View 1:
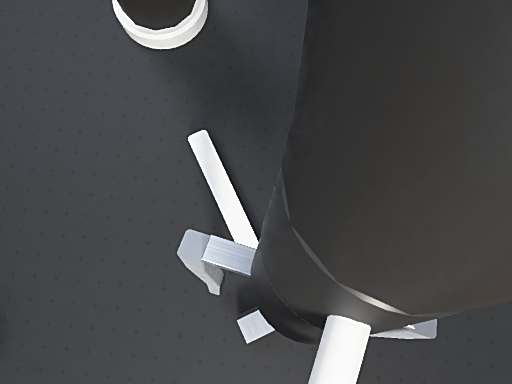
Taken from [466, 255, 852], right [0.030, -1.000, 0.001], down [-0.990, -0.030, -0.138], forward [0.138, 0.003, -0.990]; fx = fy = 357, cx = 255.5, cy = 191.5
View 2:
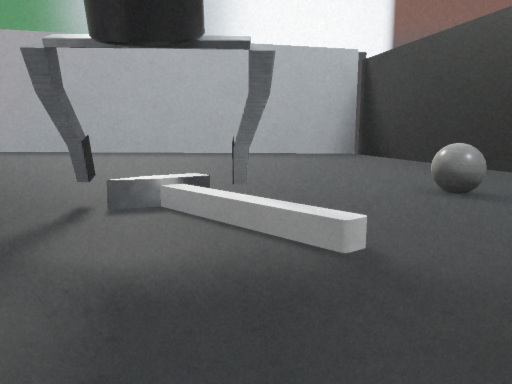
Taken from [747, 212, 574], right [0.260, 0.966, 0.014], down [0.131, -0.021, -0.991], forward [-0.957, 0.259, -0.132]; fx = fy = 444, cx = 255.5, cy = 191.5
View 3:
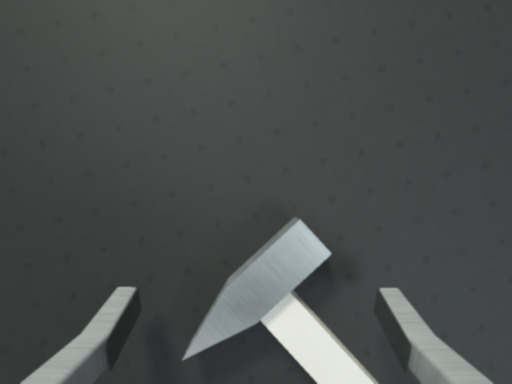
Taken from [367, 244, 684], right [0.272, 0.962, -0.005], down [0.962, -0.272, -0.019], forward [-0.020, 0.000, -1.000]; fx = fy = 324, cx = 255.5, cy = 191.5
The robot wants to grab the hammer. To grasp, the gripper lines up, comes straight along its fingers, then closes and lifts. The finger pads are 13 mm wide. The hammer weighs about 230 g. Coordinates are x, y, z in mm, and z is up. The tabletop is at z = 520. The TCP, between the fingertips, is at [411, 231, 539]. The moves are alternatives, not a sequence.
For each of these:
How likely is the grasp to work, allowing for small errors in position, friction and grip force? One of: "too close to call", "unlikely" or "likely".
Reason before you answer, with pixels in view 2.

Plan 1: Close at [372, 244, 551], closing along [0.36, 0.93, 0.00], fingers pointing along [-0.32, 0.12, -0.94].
Open fingertips: [115, 158] and [237, 161]
Their height above the table: 31 mm
Way in: clear.
Between the pads: nothing. They close 24 mm to the side of it.
Answer: unlikely

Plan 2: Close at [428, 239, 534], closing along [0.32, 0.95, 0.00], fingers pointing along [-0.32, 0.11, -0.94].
Open fingertips: [104, 187] and [249, 190]
Their height above the table: 14 mm
Way in: clear.
The fingers overlap it by 9 mm from their tips.
They meet a corner or a slope.
That's too steep for friction to hold.
Answer: unlikely

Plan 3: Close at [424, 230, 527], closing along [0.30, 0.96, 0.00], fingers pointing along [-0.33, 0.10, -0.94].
Open fingertips: [90, 197] and [234, 199]
Their height above the table: 7 mm
Way in: clear.
The fingers overlap it by 17 mm from their tips.
They meet a corner or a slope.
That's too steep for friction to hold.
Answer: unlikely
